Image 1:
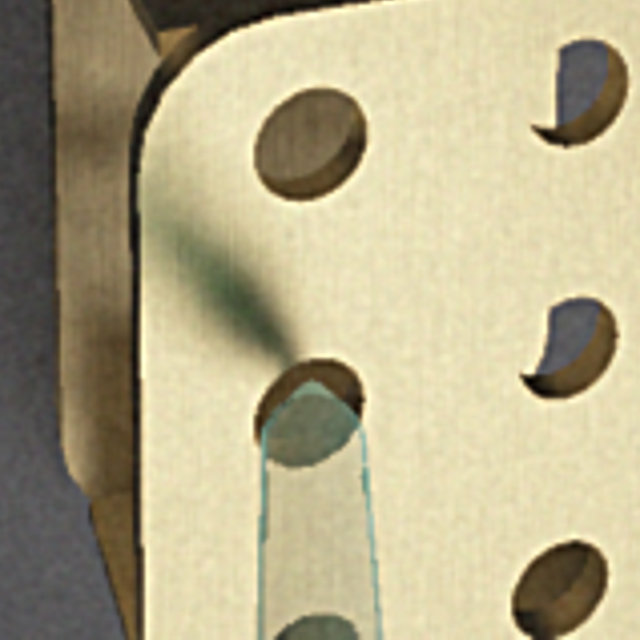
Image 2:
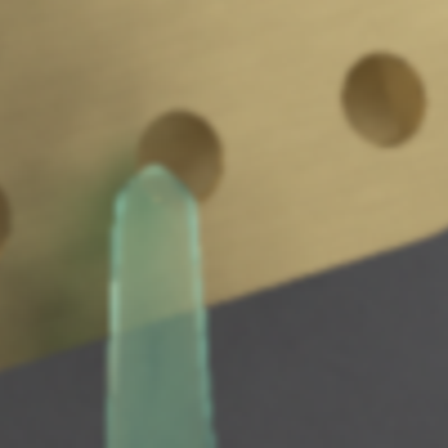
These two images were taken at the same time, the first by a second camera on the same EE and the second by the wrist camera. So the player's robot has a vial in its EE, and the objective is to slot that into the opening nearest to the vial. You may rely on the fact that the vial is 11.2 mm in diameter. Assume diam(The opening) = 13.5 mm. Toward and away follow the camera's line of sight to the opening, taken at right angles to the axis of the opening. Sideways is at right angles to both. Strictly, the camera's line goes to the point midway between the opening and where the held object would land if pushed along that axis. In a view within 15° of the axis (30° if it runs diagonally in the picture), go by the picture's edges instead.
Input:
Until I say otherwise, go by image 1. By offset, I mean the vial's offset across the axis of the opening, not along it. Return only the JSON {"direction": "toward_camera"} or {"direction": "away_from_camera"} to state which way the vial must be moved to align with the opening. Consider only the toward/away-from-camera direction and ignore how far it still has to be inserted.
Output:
{"direction": "away_from_camera"}

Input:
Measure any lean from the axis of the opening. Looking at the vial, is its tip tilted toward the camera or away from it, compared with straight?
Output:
away

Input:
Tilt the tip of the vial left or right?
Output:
Left
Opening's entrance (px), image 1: x=309, y=413
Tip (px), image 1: x=312, y=393
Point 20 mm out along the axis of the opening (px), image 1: x=378, y=549
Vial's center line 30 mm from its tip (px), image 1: x=317, y=576
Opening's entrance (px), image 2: x=180, y=159
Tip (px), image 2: x=155, y=174
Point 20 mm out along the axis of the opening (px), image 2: x=195, y=180
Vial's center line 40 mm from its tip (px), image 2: x=158, y=364
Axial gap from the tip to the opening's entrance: 2 mm
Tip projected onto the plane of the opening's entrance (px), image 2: x=153, y=171
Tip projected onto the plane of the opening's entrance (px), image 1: x=305, y=380

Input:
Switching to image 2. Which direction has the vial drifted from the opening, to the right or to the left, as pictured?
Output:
It has drifted to the left.
